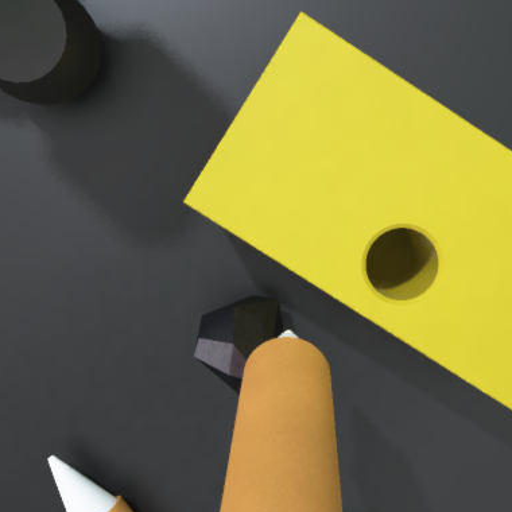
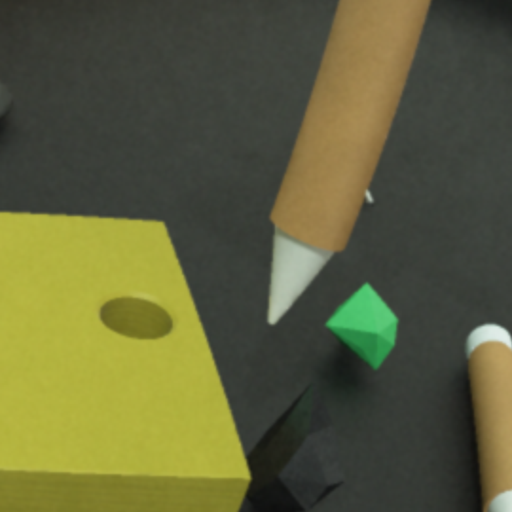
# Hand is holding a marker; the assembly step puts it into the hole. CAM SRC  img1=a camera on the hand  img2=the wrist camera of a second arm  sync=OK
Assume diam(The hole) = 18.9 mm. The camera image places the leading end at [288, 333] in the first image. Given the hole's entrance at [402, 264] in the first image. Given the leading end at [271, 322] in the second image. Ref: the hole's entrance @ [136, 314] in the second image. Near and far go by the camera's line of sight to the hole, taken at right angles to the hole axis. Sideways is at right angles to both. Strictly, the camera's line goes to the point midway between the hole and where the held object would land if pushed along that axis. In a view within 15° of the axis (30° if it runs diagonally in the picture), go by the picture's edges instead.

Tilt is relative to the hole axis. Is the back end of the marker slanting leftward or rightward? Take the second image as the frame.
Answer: It slants rightward.
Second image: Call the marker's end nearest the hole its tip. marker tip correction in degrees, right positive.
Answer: 7
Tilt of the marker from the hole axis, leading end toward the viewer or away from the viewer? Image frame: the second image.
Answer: Toward
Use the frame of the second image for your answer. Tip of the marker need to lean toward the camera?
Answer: No
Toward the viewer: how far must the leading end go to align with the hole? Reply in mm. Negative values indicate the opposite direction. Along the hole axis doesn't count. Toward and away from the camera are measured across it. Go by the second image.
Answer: -5
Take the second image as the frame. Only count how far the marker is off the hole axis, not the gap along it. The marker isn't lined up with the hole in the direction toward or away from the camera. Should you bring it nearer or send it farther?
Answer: Farther
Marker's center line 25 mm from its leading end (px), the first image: [286, 379]
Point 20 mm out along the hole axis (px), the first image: [414, 274]
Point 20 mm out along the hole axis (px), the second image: [149, 244]
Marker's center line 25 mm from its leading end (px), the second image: [309, 226]
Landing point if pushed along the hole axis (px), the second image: [260, 359]
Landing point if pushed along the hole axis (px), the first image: [289, 325]
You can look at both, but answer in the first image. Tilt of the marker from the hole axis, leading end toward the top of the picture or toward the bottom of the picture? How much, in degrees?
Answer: 11° up
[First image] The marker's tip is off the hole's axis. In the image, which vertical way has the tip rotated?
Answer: Up
